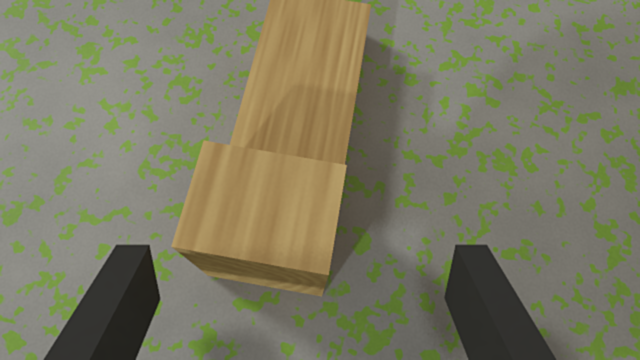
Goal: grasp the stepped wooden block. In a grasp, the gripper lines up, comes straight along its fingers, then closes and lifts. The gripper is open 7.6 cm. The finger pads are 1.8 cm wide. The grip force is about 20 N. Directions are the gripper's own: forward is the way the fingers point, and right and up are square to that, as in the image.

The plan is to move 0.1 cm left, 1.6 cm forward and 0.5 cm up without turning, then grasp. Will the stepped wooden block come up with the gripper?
Yes
